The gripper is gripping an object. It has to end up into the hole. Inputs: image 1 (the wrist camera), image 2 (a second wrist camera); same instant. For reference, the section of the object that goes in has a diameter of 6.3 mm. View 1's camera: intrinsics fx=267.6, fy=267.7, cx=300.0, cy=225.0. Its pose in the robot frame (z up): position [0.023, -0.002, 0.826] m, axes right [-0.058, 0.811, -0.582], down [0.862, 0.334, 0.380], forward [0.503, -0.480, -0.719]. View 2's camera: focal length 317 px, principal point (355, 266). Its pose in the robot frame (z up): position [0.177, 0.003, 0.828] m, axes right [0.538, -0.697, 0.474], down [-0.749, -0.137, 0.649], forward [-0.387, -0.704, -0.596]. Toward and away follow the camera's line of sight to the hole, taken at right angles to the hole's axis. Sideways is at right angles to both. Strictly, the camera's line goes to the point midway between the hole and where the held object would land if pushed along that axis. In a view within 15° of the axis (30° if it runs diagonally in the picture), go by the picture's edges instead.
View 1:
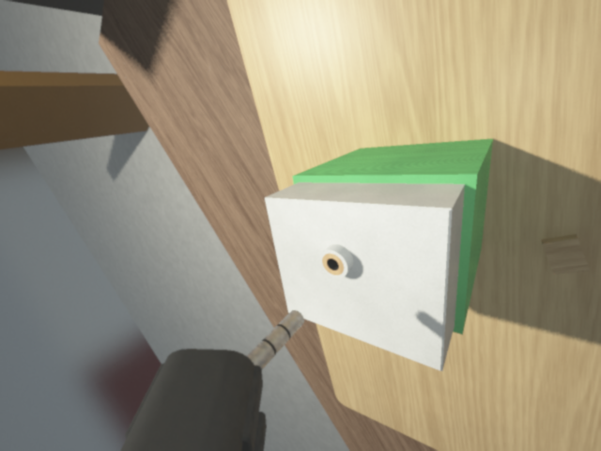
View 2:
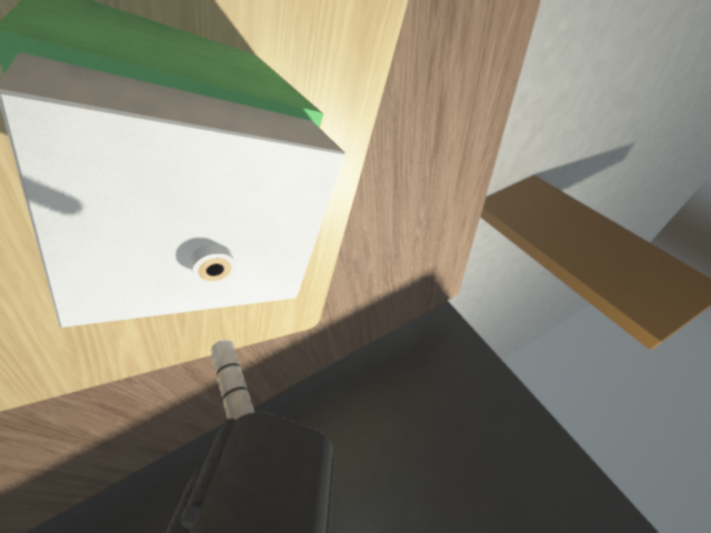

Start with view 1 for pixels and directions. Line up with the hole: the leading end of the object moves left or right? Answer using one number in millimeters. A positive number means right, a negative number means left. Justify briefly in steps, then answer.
Leading end at (298, 315), hole at (332, 264)
Gap along the axis ≈ 34.9 mm
Pushed straight in, it lands at (342, 268)
Its miss has a component of 10.2 px right
Scale that way ≈ 2.17 px/mm
Offset = 10.2 / 2.17 = 4.7 mm
Answer: -4.7
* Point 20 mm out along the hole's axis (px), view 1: (309, 287)
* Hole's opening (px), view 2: (215, 269)
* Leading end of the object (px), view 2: (221, 344)
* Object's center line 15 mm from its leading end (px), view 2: (233, 388)
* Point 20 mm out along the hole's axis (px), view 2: (227, 308)
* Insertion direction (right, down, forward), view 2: [-0.47, -0.65, 0.60]
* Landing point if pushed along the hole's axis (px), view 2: (200, 268)
